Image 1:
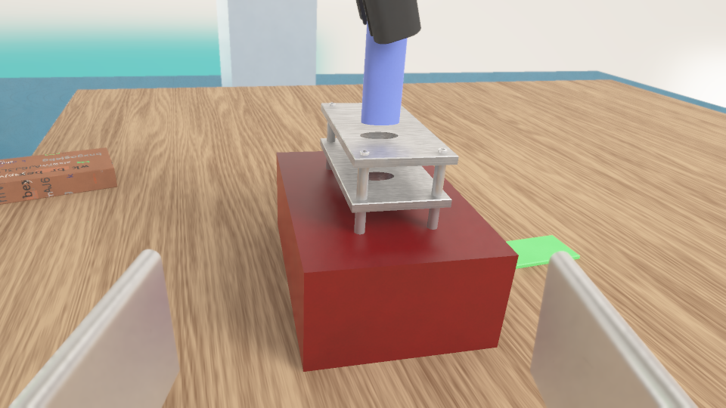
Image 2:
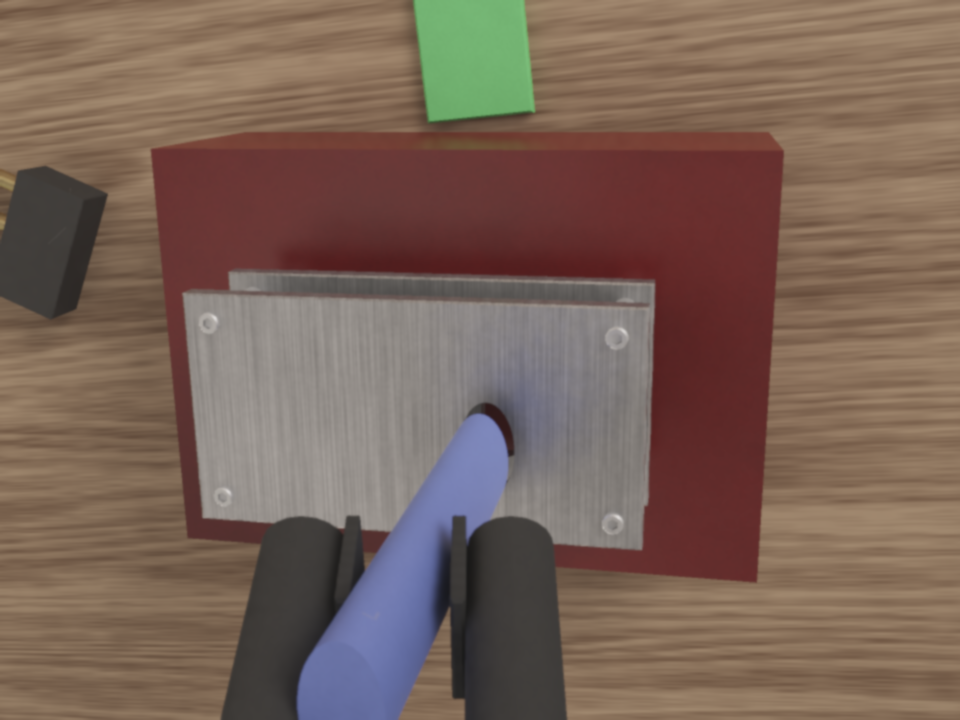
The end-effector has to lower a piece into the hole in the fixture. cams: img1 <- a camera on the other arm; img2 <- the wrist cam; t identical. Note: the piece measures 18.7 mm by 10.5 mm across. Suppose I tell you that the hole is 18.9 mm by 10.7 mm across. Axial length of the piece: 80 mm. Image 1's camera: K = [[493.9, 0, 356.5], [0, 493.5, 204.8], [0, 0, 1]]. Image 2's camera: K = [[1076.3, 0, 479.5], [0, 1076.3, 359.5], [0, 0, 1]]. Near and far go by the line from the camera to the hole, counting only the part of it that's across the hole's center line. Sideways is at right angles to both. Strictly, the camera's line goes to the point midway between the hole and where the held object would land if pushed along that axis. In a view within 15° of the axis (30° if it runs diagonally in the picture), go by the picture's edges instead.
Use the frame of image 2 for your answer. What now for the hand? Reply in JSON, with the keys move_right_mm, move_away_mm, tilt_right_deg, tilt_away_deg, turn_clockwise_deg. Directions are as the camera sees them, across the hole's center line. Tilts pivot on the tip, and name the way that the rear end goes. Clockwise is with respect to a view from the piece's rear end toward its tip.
{"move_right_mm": 0.0, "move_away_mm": 0.0, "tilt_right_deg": 0, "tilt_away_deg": 0, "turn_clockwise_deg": 0}
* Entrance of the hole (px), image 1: [379, 135]
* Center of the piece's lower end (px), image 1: [380, 122]
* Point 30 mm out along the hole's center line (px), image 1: [384, 72]
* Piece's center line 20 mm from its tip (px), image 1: [383, 79]
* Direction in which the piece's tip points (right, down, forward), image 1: [-0.05, 0.90, 0.44]
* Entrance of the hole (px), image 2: [486, 449]
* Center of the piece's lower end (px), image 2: [479, 462]
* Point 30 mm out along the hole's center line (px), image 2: [451, 514]
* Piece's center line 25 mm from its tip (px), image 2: [449, 517]
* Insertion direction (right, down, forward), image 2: [0.20, -0.27, 0.94]
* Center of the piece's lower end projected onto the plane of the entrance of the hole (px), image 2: [486, 449]
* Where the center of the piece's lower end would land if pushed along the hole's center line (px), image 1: [379, 135]
